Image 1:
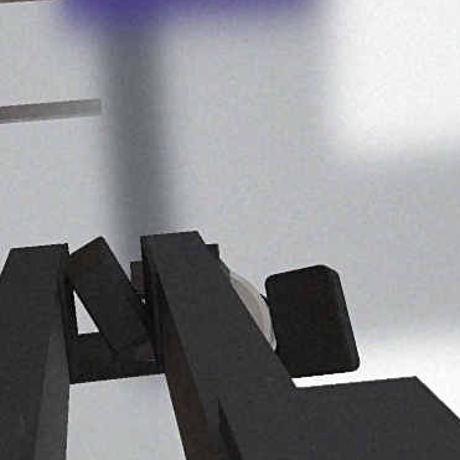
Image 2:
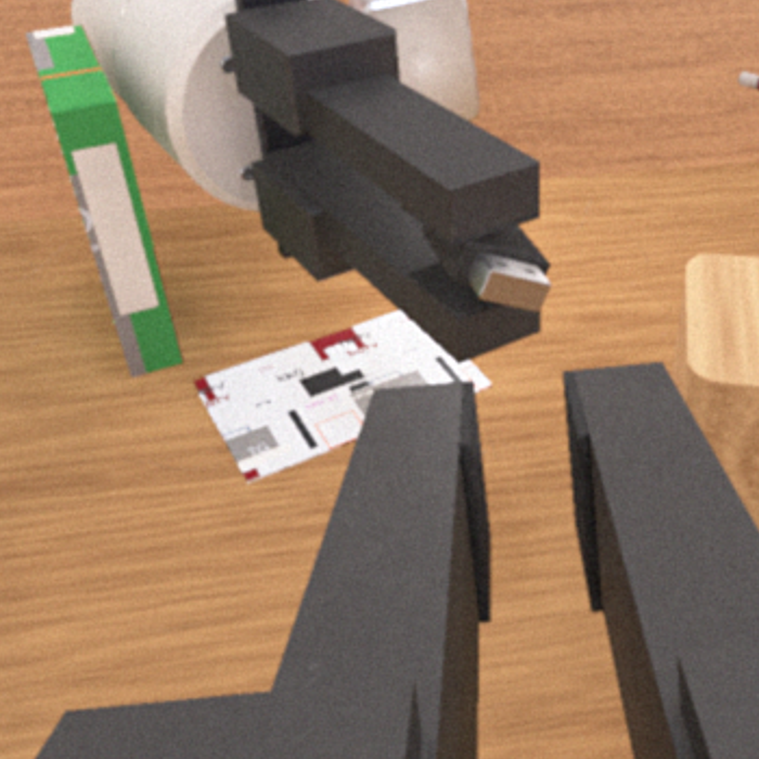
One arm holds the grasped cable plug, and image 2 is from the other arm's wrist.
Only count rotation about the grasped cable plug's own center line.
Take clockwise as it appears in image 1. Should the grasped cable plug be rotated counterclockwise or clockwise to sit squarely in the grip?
clockwise

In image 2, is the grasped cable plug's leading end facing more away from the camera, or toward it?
toward

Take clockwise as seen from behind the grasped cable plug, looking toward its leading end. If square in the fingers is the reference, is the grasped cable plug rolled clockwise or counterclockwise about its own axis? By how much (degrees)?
counterclockwise, 26°

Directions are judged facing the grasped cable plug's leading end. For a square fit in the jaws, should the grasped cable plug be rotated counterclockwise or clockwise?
counterclockwise
